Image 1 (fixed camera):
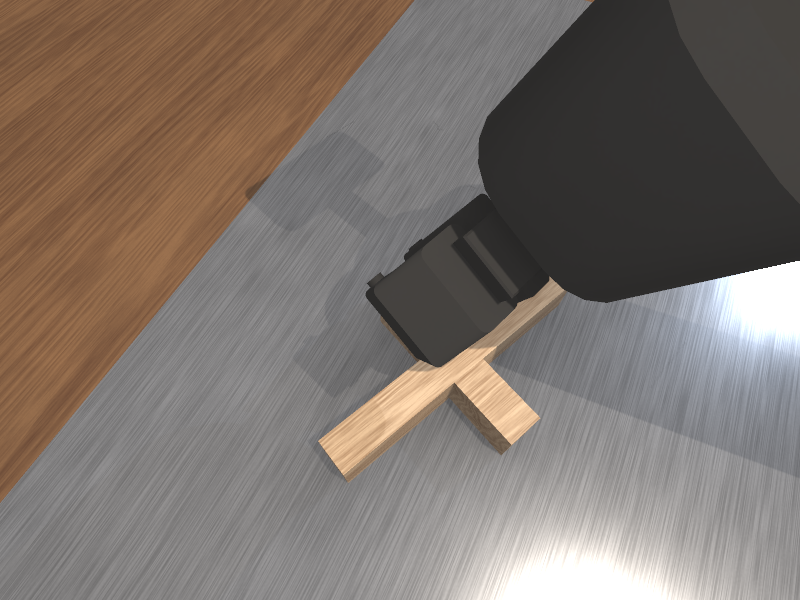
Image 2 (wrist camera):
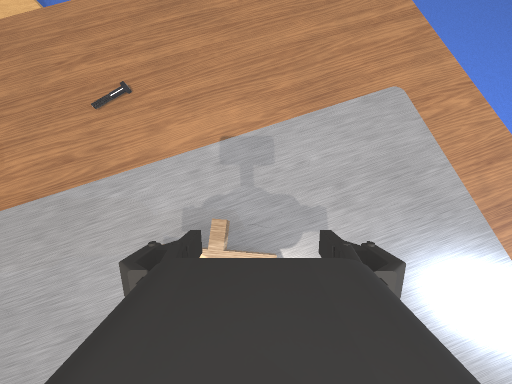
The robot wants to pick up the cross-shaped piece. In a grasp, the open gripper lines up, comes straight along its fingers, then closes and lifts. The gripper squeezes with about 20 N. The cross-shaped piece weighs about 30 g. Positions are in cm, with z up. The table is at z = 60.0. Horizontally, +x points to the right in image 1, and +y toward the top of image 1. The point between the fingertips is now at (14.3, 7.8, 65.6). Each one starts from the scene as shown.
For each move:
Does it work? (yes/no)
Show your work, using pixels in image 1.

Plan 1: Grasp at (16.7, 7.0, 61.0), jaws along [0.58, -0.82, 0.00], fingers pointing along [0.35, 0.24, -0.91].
Open fingertips: (482, 221) and (629, 374)
Their height above the table: 1.0 cm
Way in: clear.
The fingers overlap it by 1.5 cm from their tips.
Width at the pads: 1.4 cm
Once gripped, the pads press on it head-on.
Weight: about 30 g
Center of mass: (452, 365)
The pads can hold that.
Answer: yes

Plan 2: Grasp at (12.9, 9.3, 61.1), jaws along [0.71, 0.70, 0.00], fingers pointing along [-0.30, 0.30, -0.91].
Open fingertips: (384, 307) and (521, 190)
Their height above the table: 1.1 cm
Way in: a finger hits the cross-shaped piece at (402, 326).
Answer: no

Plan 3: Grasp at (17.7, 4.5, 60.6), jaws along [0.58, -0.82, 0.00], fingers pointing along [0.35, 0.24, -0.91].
Open fingertips: (507, 271) and (665, 440)
Their height above the table: 0.6 cm
Way in: clear.
The fingers overlap it by 1.9 cm from their tips.
Width at the pads: 2.0 cm
Once gripped, the pads press on it head-on.
Weight: about 30 g
Center of mass: (452, 365)
The pads can hold that.
Answer: yes
